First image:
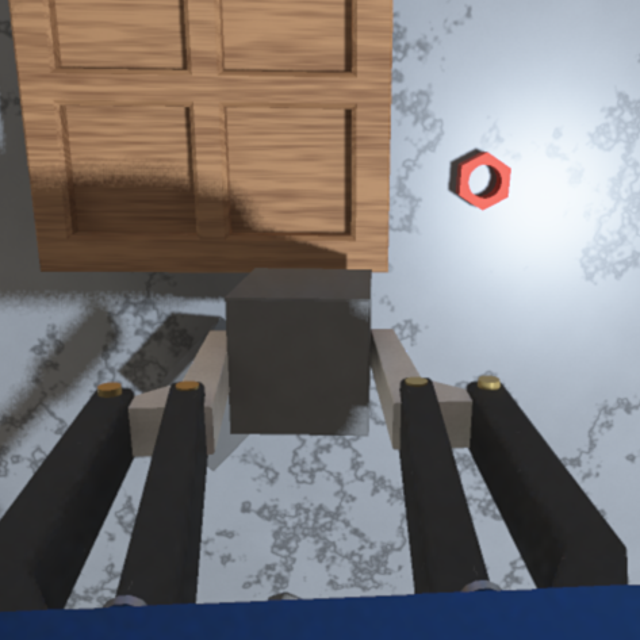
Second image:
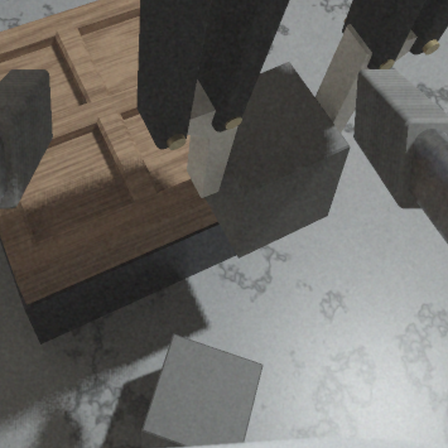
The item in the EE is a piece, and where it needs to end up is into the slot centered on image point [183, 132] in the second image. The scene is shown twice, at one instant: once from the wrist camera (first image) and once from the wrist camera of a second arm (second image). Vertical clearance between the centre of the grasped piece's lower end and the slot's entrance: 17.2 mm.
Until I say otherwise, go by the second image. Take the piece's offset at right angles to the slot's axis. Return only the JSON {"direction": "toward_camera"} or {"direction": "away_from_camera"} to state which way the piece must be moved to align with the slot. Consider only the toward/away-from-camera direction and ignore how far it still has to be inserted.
{"direction": "away_from_camera"}

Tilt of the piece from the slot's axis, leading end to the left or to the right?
right

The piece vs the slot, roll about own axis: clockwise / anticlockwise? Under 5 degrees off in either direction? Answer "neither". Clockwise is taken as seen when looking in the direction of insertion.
neither
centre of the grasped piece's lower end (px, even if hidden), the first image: [314, 325]
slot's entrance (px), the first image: [289, 173]
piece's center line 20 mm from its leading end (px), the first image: [308, 341]
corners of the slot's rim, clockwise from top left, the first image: [223, 106], [352, 108], [351, 236], [228, 235]
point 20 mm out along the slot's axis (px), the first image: [285, 178]
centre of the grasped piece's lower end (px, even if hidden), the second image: [258, 196]
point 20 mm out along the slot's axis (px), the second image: [185, 104]
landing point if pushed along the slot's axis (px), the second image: [252, 216]
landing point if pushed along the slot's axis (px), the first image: [315, 311]

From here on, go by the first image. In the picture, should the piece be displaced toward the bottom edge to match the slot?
No
